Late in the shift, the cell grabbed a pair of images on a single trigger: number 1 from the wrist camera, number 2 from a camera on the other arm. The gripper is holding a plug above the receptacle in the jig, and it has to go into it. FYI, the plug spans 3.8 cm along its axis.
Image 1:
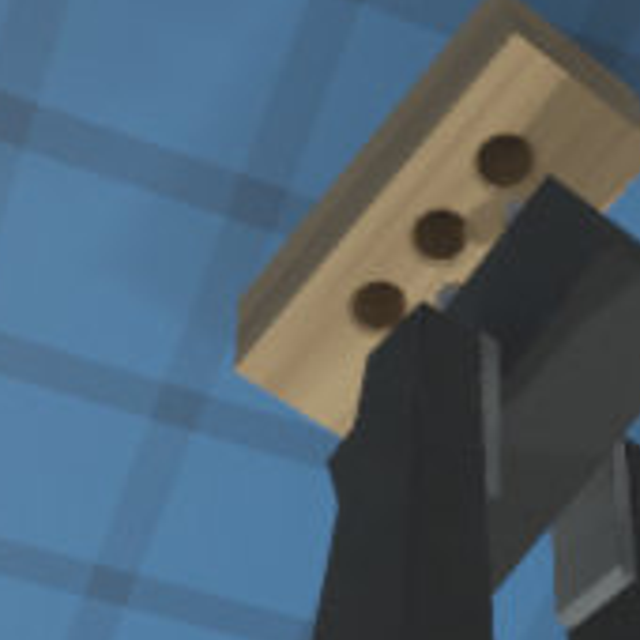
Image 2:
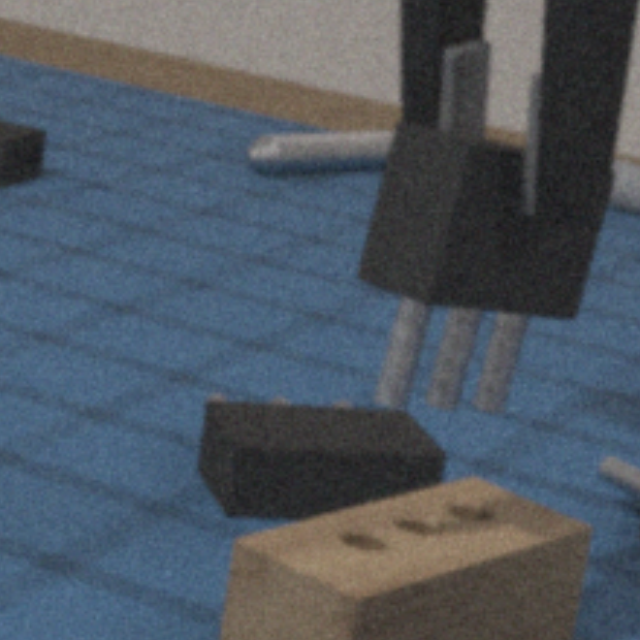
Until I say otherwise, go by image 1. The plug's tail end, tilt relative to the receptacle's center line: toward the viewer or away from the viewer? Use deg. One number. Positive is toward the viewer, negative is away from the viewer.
7.0

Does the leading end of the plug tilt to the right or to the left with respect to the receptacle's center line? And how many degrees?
left, 7.2°

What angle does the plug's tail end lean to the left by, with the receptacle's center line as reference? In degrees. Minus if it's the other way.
-7.2
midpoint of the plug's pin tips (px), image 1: (455, 301)
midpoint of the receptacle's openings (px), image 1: (441, 237)
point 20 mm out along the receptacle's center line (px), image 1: (455, 316)
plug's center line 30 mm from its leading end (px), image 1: (514, 407)
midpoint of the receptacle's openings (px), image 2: (420, 524)
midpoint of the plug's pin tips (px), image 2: (440, 406)
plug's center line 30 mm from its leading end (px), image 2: (494, 204)
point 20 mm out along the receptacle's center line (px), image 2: (441, 394)
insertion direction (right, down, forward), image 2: [-0.13, 0.95, 0.27]
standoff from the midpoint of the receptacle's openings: 18.0 mm
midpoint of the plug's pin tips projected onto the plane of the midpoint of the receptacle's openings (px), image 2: (420, 522)
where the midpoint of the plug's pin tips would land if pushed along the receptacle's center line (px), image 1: (442, 231)

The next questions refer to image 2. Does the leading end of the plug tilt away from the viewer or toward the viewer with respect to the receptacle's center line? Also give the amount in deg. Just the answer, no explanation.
toward, 8.4°

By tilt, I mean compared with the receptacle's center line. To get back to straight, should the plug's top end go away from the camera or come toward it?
Toward
